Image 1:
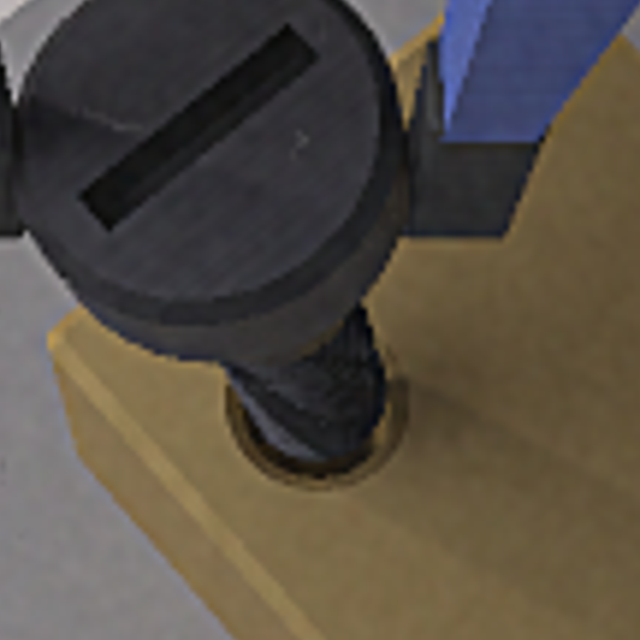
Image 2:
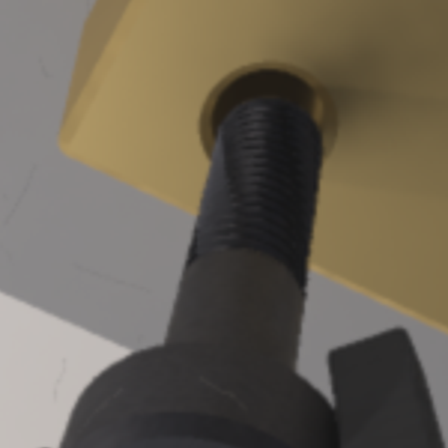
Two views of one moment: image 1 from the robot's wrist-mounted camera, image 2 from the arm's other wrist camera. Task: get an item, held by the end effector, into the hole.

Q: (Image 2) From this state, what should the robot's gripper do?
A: Tilt the item's back end 9 degrees right and 3 degrees towards the camera, pivoting on its leading end. Then slide it straight in.
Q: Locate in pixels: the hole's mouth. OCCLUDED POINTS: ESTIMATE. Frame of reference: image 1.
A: (317,401)
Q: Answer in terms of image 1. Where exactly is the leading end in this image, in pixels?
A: (319,394)
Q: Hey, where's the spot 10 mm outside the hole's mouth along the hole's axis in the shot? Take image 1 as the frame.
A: (322,377)
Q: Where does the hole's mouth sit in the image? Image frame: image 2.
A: (268,126)
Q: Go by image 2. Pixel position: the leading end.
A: (271,141)
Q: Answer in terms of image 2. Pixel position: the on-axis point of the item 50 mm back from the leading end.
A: (231,348)
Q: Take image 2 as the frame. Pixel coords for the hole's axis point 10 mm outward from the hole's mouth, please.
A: (272,154)
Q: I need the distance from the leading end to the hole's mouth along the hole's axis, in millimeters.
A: 4 mm
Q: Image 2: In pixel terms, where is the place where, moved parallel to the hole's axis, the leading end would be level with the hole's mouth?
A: (269,129)
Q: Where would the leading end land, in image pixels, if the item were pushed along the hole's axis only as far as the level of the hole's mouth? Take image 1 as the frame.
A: (317,404)
